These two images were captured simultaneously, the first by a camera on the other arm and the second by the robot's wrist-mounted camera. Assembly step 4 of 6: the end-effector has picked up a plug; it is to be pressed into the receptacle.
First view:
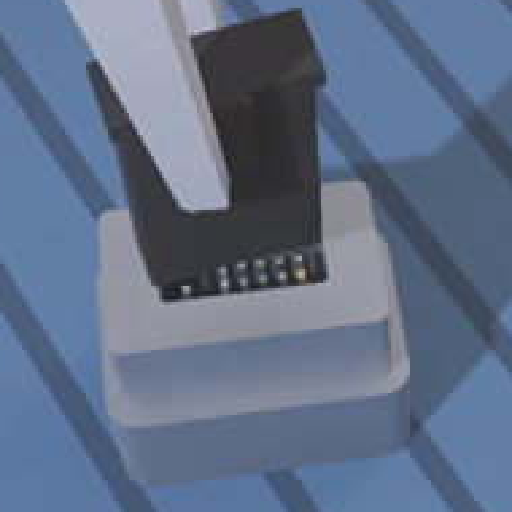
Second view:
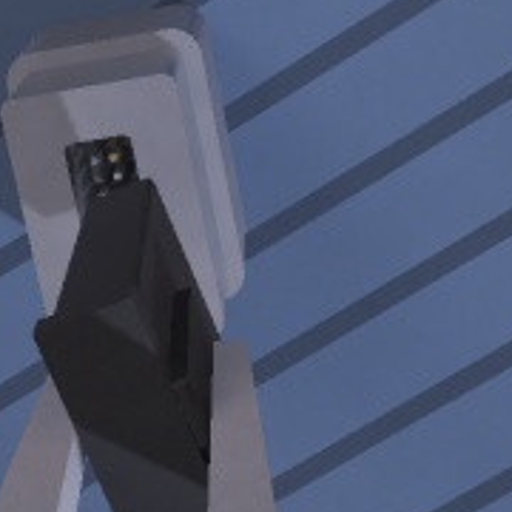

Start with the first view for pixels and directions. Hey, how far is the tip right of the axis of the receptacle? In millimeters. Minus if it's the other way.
-0.8
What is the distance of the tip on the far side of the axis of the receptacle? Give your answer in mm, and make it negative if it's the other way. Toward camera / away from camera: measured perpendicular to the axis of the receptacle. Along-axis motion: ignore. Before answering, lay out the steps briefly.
The first view: tip at (229, 237), receptacle at (241, 264)
The second view: tip at (154, 270), receptacle at (113, 219)
Let g be the gap along the axis, d the offset away from the first view's camera, and s the offset to the right in the first view
s ≈ -0.8 mm
In the first view it looks 2.7 mm out along the axis: 0.58 g + 0.81 d = 2.7
In the second view it looks 5.0 mm across the axis (right is positive): -0.86 d - 0.51 s = 5.0
Solving: g = 12.1 mm, d = -5.3 mm
Final answer: -5.3
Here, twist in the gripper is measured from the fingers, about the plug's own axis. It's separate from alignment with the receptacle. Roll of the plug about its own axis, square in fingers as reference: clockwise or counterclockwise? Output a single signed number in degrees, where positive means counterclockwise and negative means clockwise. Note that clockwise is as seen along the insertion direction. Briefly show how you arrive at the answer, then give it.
Across its tip, its midline runs from (143, 262) to (313, 213)
Square in the fingers, that would run from (140, 236) to (318, 239)
So it's rolled about 20° counterclockwise
Final answer: +20
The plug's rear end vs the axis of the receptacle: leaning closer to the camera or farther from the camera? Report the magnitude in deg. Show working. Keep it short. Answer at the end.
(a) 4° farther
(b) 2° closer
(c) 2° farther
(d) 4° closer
If it were straight, the plug would be seen about 37° from end-on
It's seen about 33° from end-on
Its rear end leans 37 - 33 = 4° closer to the camera, so its tip points farther from the camera
Final answer: d
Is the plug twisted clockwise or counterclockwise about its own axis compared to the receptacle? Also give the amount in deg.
11° counterclockwise
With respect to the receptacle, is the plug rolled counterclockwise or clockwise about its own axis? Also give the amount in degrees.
11° counterclockwise
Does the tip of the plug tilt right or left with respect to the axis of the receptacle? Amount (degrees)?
1° left
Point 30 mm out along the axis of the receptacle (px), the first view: (210, 67)
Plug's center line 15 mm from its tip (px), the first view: (216, 143)
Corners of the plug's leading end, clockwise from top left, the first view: (133, 235), (303, 187), (324, 240), (152, 290)
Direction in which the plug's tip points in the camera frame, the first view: [-0.03, 0.44, 0.90]
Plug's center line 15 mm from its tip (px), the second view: (144, 355)
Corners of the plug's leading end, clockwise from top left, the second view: (84, 200), (152, 174), (222, 339), (156, 364)
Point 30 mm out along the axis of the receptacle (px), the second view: (58, 385)
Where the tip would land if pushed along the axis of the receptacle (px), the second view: (165, 217)
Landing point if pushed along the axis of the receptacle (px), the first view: (240, 308)
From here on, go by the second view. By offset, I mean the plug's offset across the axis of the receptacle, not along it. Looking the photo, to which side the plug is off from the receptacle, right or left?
Right
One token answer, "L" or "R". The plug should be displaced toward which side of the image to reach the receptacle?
L
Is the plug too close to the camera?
Yes.
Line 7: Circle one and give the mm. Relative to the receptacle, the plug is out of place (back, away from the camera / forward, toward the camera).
Forward, toward the camera, 1.7 mm
